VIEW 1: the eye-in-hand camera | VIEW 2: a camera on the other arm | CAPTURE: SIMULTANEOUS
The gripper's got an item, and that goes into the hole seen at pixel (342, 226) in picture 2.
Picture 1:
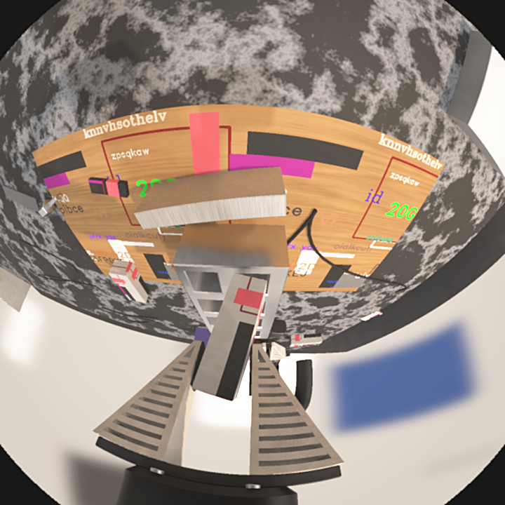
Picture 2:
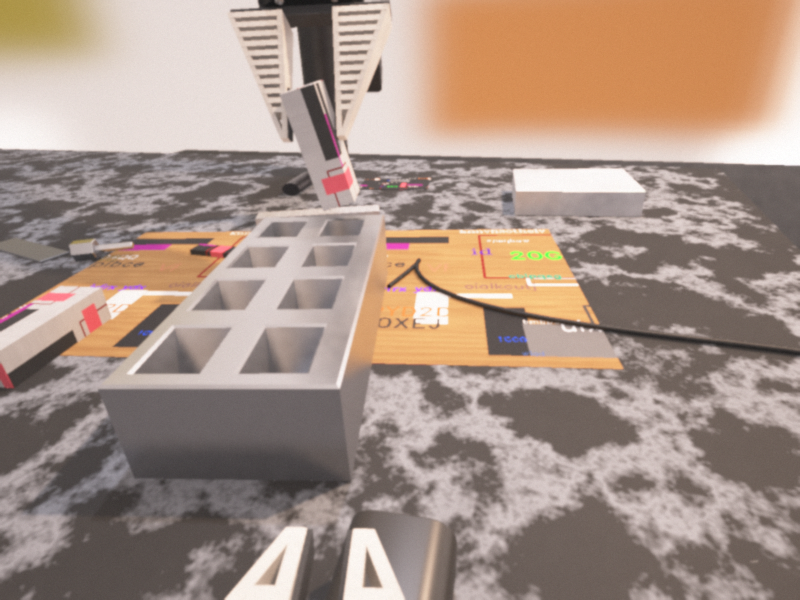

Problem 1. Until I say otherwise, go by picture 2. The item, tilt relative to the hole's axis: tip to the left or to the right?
Right
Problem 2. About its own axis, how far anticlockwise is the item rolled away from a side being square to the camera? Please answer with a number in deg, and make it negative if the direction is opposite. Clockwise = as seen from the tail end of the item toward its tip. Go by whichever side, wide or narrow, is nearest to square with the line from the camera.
-13
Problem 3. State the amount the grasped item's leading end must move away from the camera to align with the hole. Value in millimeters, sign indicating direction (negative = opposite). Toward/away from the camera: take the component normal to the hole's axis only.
-18.5
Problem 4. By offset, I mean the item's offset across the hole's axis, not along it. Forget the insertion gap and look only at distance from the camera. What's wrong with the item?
Too far from the camera.
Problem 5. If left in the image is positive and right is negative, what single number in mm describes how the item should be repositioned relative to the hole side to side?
+1.6 mm
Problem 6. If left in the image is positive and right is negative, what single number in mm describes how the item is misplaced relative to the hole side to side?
-1.6 mm
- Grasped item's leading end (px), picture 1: (250, 287)
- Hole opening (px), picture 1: (253, 285)
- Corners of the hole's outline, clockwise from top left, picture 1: (236, 273), (270, 274), (267, 295), (238, 294)
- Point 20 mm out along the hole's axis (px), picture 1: (252, 308)
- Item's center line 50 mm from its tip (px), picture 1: (228, 357)
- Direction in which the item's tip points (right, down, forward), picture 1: [0.26, -0.75, 0.61]
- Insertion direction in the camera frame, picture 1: [0.02, -0.77, 0.64]
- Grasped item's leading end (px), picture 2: (342, 200)
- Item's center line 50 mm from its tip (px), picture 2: (316, 126)
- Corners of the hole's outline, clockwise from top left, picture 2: (328, 219), (364, 218), (358, 234), (318, 235)
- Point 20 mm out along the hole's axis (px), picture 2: (339, 196)
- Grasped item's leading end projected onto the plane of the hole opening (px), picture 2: (343, 218)
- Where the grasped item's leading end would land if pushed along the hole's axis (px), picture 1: (250, 272)
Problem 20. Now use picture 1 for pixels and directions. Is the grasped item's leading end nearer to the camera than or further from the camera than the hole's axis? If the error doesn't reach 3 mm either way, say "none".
Nearer
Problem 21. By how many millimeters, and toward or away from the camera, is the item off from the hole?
18.4 mm toward the camera.
